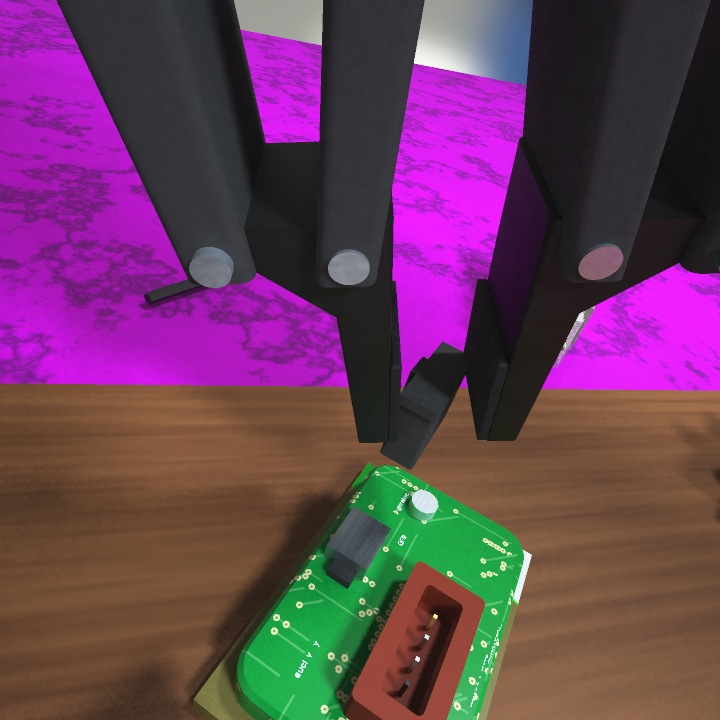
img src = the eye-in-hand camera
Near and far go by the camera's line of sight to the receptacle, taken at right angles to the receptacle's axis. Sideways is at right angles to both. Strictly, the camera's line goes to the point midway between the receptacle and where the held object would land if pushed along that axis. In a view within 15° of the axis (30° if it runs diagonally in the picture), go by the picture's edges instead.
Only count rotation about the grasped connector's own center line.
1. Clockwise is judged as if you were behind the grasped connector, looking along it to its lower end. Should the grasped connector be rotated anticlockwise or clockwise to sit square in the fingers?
Anticlockwise
